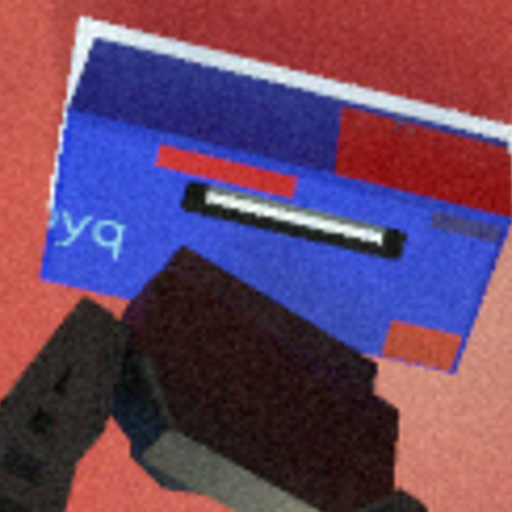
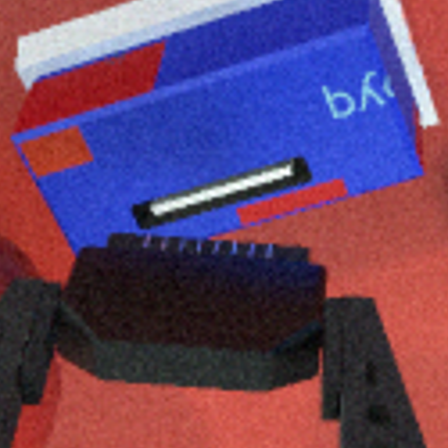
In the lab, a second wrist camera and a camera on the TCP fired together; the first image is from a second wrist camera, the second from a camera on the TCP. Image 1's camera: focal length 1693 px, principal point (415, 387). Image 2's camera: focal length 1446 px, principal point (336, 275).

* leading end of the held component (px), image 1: (273, 315)
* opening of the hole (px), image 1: (294, 221)
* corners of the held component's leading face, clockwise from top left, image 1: (183, 242), (380, 363), (357, 384), (162, 265)
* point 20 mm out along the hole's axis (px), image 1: (281, 314)
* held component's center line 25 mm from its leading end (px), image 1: (246, 465)
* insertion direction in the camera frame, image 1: [0.02, -0.62, 0.78]
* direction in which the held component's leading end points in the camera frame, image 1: [0.05, -0.68, 0.73]
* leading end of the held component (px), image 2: (209, 252)
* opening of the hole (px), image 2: (220, 193)
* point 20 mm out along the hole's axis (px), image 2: (207, 267)
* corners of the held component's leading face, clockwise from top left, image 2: (109, 230), (311, 246), (309, 274), (109, 258)
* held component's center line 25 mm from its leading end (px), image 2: (186, 349)
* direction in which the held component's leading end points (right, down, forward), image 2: [0.04, -0.50, 0.86]
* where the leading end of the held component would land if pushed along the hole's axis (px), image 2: (221, 184)
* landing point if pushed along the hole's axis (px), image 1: (286, 229)
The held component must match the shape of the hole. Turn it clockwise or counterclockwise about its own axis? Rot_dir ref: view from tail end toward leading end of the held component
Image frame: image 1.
counterclockwise
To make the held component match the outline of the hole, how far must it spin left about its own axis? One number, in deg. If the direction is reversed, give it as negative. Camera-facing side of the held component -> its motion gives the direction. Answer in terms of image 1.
+23
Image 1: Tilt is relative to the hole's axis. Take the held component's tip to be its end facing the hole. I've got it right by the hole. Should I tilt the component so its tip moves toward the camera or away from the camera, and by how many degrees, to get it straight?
Tip away from the camera, 4°
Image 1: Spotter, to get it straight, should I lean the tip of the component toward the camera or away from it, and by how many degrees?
Away from the camera, 4°
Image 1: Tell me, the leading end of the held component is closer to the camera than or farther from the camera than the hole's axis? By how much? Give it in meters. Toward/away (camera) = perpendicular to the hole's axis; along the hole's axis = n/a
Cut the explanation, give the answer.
farther, 0.0014 m
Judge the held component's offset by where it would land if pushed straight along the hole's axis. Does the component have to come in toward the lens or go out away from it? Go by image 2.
out
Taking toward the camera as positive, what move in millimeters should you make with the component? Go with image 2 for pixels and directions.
-1.7 mm
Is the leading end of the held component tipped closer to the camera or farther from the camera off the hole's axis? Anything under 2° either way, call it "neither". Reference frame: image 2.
farther
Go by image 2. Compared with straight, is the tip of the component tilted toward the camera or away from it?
The tip is tilted 4° away from the camera.
